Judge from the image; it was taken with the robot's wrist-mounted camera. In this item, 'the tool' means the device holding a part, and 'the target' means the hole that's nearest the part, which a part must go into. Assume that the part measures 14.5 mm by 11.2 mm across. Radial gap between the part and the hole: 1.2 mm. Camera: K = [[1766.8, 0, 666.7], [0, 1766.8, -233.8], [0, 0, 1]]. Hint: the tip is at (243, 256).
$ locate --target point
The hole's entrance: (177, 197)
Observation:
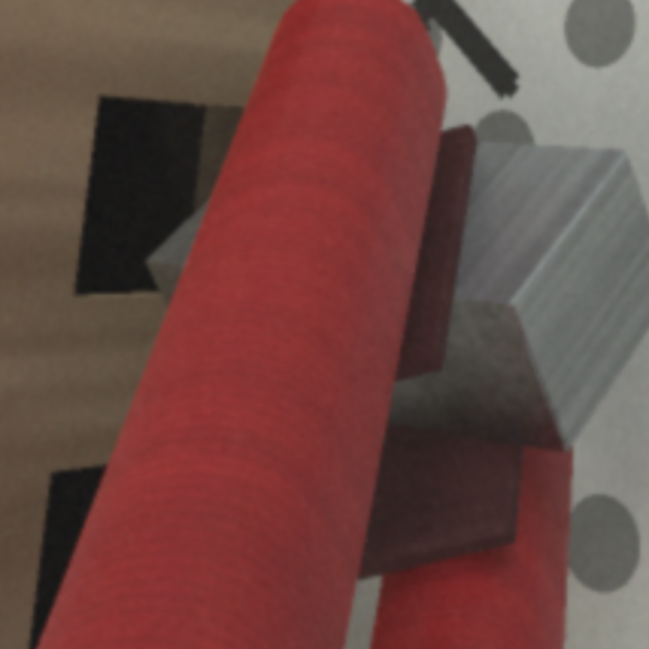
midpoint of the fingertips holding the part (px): (434, 226)
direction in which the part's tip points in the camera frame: [-0.85, 0.06, 0.52]
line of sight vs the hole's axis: 44 degrees
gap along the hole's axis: 7.1 mm
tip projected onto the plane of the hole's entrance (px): (171, 249)
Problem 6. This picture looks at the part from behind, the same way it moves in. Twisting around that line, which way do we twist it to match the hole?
Clockwise.
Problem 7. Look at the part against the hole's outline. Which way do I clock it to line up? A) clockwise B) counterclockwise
A
